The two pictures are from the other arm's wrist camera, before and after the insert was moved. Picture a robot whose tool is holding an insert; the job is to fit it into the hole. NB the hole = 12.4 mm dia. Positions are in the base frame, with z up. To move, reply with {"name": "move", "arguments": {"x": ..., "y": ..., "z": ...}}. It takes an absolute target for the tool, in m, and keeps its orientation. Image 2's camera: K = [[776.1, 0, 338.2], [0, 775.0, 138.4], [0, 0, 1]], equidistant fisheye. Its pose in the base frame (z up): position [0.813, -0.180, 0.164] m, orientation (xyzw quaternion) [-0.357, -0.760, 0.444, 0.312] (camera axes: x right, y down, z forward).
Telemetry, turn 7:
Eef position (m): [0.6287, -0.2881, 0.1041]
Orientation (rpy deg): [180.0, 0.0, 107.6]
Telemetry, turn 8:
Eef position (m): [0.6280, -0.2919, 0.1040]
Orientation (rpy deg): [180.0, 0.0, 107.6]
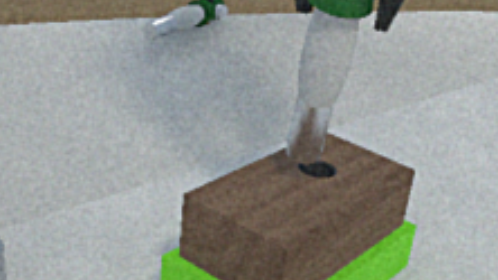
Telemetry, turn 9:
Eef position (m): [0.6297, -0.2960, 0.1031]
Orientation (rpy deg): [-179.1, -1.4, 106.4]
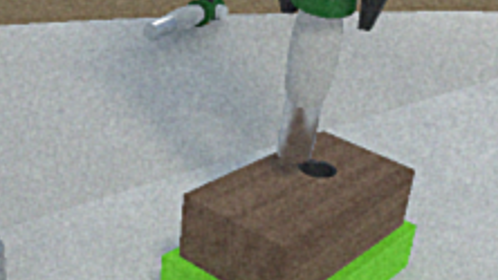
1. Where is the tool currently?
[0.6297, -0.2960, 0.1031]
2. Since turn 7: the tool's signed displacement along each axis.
[0.0010, -0.0079, -0.0010]
